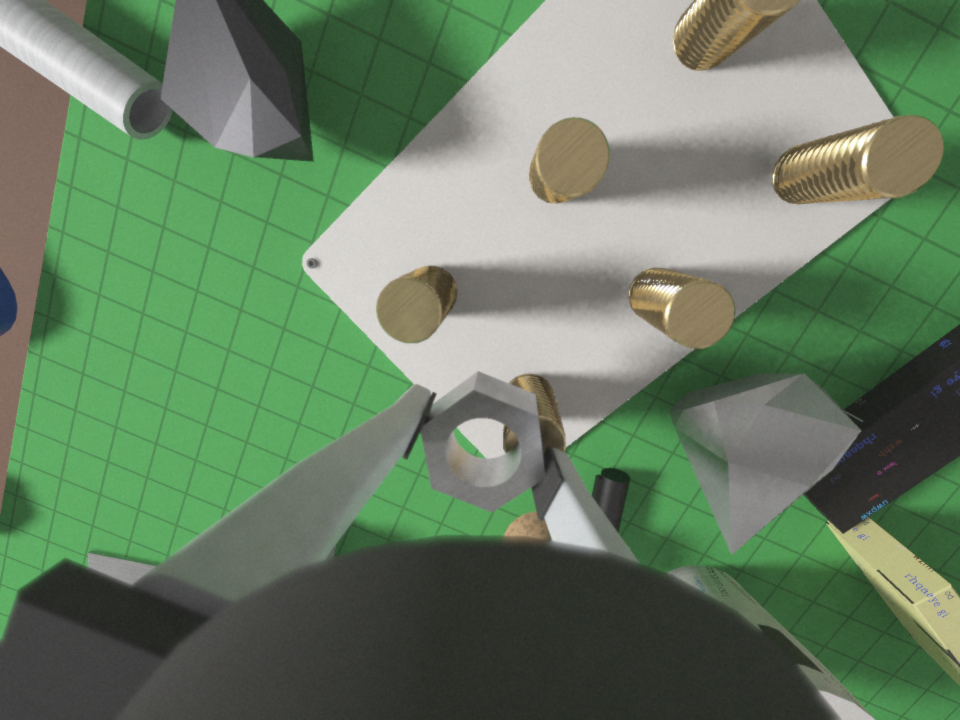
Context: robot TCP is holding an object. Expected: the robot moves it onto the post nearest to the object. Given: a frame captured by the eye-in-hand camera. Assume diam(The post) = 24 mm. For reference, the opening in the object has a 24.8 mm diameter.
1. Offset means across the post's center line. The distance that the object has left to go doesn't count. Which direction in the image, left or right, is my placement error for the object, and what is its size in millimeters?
Left, 18 mm

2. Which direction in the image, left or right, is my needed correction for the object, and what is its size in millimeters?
Right, 18 mm

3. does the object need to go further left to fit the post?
no

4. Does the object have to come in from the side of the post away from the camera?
No

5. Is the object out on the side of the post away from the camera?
No

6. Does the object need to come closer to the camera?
No.
